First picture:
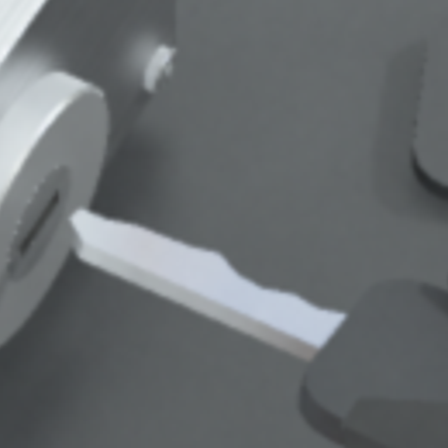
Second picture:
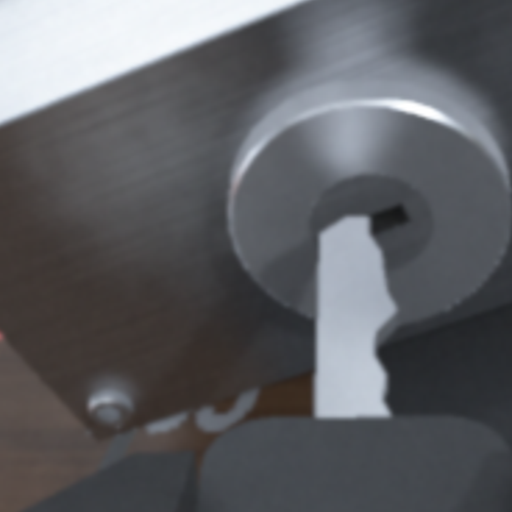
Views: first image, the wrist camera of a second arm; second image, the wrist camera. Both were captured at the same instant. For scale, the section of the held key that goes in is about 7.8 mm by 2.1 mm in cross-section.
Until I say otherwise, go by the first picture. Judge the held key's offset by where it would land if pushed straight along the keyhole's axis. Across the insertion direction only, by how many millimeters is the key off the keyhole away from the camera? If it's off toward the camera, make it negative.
-3.3 mm

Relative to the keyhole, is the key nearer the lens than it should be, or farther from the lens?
Nearer

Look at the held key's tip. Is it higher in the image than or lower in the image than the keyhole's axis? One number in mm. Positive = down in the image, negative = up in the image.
-1.7

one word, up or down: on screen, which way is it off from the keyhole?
up

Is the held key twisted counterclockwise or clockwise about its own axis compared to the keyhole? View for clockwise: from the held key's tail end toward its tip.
Clockwise

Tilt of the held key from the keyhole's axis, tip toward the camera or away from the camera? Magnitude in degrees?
Away, 1 deg
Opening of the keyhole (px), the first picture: (39, 223)
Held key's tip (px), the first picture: (73, 222)
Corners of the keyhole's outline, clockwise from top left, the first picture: (58, 187), (58, 201), (19, 259), (19, 245)
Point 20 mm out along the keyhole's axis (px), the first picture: (204, 300)
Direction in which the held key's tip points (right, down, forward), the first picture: [-0.88, -0.40, 0.27]
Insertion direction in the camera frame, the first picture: [-0.88, -0.42, 0.25]
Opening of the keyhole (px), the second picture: (371, 224)
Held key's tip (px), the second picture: (357, 225)
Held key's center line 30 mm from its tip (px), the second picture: (359, 424)
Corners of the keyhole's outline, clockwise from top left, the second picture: (332, 228), (401, 202), (411, 221), (342, 246)
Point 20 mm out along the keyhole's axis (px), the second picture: (375, 348)
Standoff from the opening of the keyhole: 4.4 mm
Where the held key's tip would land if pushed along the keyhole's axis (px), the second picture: (357, 200)
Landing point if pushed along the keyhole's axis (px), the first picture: (37, 205)
